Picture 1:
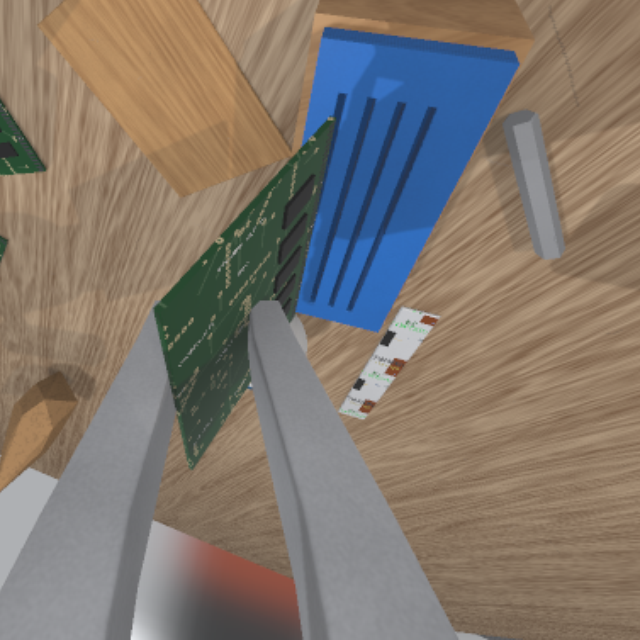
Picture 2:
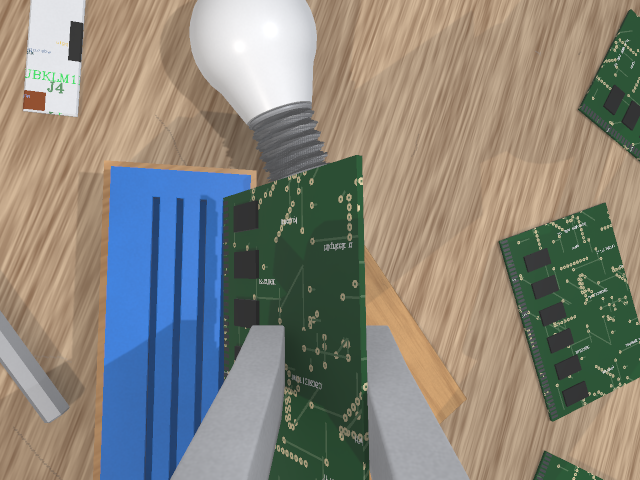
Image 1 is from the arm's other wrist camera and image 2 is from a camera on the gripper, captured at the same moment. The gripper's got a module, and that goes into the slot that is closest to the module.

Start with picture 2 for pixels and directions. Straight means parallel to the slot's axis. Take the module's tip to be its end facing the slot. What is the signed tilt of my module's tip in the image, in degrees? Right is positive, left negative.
-19°

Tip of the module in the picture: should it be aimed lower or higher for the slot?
higher
